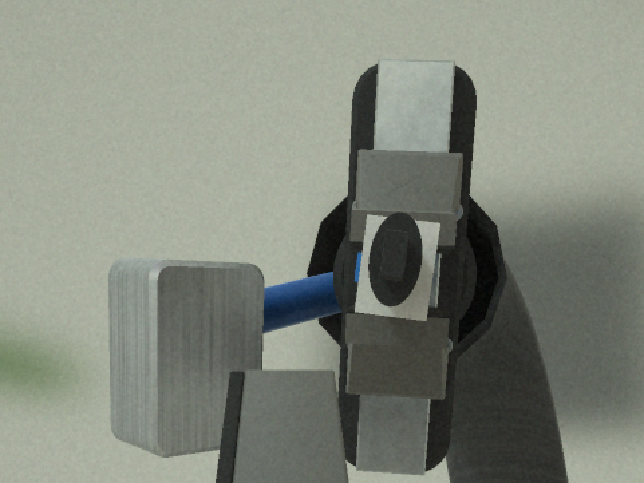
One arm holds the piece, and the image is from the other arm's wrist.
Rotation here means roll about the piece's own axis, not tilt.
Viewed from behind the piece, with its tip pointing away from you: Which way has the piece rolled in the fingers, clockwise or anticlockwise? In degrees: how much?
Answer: anticlockwise, 4°
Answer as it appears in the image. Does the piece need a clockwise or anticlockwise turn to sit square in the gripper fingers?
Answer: anticlockwise
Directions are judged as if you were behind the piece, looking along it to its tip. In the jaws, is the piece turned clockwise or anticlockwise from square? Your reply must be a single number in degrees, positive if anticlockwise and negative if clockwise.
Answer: +4
